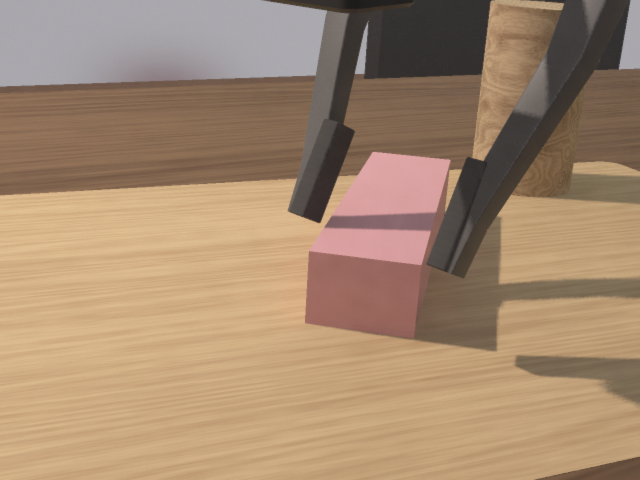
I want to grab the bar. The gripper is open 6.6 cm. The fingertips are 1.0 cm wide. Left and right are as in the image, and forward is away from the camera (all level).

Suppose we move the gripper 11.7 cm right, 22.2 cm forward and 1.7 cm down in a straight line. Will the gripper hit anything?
Yes
